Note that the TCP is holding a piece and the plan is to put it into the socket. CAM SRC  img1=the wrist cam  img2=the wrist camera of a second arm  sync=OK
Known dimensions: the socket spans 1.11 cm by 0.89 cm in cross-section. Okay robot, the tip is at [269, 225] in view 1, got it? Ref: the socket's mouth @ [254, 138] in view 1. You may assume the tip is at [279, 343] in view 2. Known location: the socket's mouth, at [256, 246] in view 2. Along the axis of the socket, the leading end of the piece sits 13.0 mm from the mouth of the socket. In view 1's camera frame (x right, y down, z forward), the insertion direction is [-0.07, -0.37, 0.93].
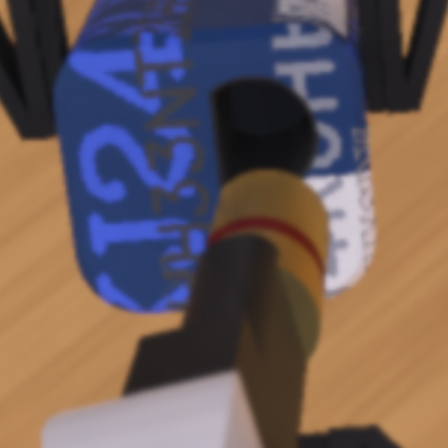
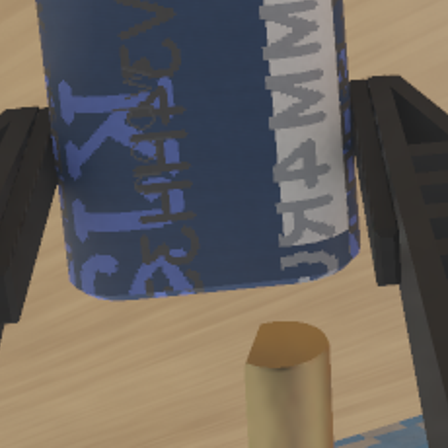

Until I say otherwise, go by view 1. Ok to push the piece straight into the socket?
Not yet. Roll the piece 10.4 degrees clockwise, as seen from its tail end. Shift the piece 2.2 mm to the left and 3.7 mm nearer to the camera. Then push it straight in.
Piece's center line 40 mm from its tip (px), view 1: [230, 431]
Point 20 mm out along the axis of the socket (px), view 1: [245, 210]
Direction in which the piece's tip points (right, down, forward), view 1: [-0.03, -0.37, 0.93]
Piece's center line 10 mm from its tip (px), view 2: [284, 428]
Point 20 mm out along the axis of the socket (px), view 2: [272, 425]
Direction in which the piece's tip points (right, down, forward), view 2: [-0.03, -0.98, -0.19]
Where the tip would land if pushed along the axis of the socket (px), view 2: [269, 229]
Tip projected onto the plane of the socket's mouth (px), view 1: [273, 178]
